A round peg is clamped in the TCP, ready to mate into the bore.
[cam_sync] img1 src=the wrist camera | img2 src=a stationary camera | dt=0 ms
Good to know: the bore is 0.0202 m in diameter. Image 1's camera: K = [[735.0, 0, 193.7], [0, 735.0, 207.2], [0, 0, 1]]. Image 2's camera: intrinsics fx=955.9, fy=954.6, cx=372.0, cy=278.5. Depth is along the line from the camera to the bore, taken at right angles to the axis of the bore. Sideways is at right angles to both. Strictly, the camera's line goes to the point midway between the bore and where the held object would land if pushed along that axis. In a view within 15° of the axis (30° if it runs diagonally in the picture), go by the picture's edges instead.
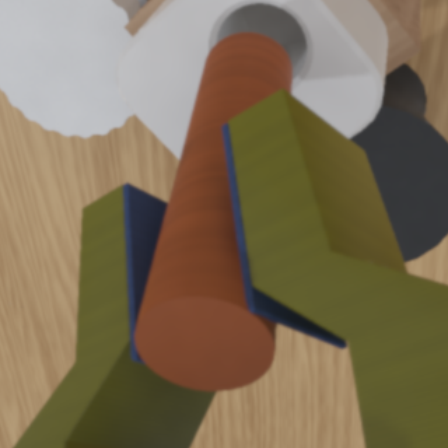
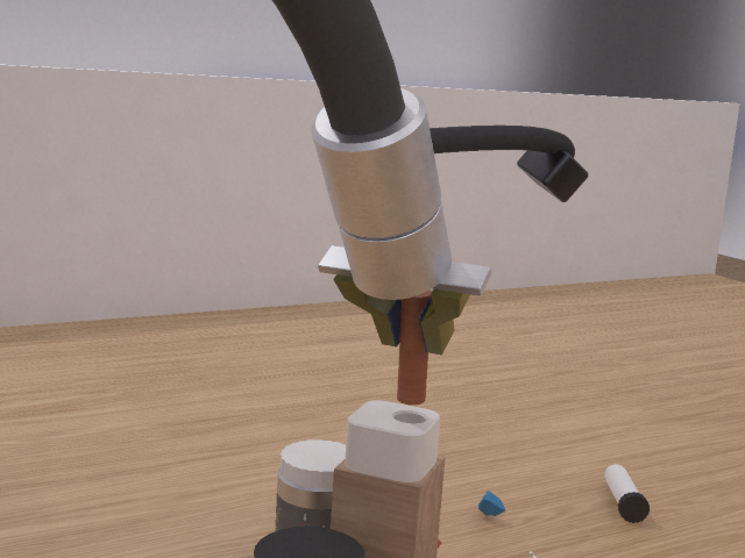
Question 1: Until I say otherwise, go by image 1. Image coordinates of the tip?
(248, 73)

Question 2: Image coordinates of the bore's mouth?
(259, 50)

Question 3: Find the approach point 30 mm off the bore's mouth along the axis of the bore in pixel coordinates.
(231, 111)

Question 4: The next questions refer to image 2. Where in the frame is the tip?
(411, 398)

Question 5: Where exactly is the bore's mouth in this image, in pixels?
(410, 416)

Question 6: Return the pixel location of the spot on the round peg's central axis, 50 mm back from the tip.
(415, 326)

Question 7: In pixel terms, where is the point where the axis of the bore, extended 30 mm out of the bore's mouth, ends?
(413, 371)

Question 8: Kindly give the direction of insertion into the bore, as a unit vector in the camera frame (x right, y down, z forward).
[-0.06, 0.97, 0.22]

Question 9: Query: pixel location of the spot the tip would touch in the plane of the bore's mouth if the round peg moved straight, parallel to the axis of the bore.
(409, 416)

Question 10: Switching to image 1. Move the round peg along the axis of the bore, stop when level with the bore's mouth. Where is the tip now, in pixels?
(258, 50)

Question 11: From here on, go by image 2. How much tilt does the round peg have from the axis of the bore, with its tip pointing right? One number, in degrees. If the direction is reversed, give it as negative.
1

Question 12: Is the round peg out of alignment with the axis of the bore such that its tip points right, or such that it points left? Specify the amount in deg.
right, 1°

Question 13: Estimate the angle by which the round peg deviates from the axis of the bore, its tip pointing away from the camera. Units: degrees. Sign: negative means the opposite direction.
8

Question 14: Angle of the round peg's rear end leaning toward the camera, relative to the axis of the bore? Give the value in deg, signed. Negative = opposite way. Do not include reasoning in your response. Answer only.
8

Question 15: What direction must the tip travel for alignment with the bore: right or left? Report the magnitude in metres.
0.000 m

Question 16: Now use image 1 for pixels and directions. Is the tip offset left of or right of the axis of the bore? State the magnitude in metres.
0.000 m
